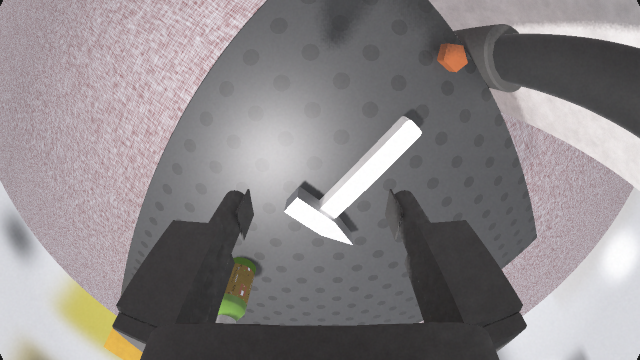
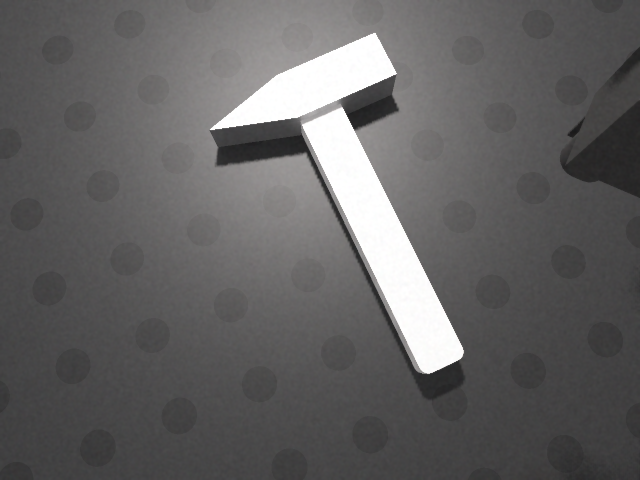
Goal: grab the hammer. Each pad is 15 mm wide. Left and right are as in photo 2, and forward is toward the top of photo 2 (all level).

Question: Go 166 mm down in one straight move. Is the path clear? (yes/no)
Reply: no
